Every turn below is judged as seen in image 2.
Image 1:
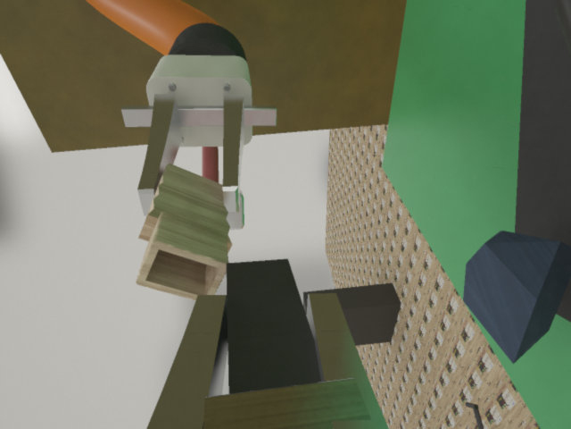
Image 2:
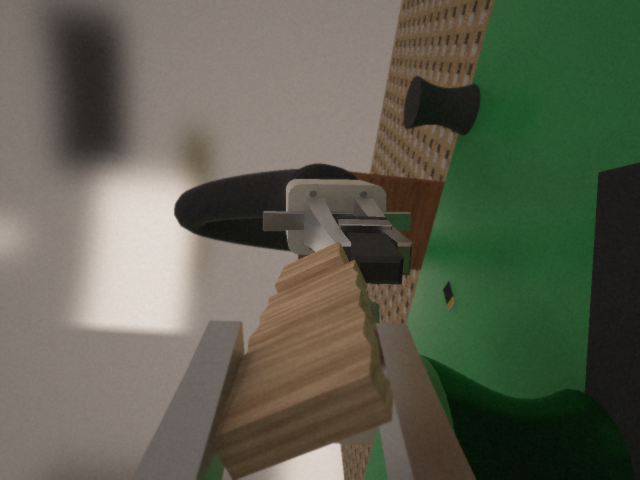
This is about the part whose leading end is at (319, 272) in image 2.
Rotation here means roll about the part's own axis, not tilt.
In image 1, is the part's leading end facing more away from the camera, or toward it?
Toward
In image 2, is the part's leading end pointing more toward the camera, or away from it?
Away
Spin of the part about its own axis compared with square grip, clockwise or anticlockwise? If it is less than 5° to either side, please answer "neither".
Anticlockwise
